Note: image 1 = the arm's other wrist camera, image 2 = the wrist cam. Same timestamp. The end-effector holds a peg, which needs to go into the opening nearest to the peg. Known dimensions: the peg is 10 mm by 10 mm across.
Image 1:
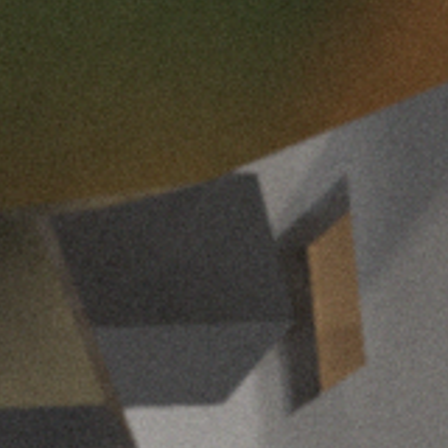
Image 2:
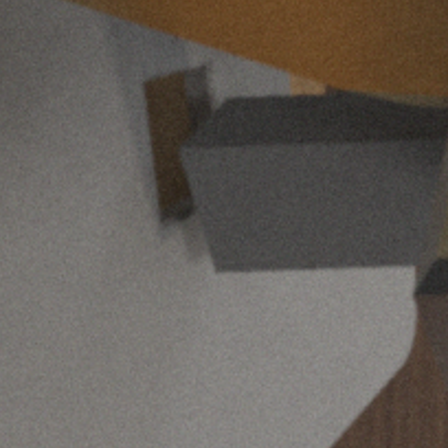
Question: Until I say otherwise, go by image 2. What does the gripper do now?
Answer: Tilt the peg's back end 4.6 degrees down in the image, pivoting on its leading end. Twist it 12.3 degrees clockwise, as seen from its back end. Shift the peg 3.0 mm up in the image and 1.0 mm away from the camera. Then push it straight in.
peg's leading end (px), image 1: [239, 291]
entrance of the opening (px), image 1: [314, 301]
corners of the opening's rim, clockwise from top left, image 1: [271, 248], [344, 181], [363, 362], [286, 412]
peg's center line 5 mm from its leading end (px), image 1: [156, 294]
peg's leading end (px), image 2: [221, 183]
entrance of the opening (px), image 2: [187, 142]
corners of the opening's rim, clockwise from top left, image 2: [145, 83], [210, 64], [224, 193], [163, 225]
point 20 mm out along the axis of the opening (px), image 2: [447, 154]
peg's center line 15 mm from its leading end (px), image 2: [418, 177]
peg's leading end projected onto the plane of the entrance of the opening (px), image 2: [181, 181]
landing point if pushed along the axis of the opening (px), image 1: [293, 289]
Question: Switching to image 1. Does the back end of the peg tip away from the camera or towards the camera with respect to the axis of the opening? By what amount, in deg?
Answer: towards, 4.6 degrees
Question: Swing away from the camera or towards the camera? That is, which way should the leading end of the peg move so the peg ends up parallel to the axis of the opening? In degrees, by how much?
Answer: towards, 4.6 degrees
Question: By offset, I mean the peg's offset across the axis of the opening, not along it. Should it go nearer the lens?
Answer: Yes
